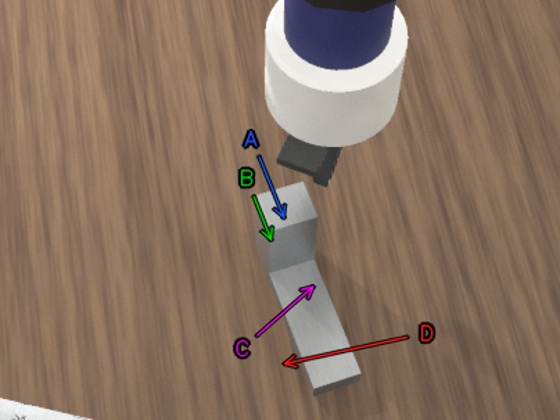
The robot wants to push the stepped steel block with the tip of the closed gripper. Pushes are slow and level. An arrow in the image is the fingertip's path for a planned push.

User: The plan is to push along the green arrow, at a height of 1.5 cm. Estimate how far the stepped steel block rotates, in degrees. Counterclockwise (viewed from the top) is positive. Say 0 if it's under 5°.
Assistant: 0
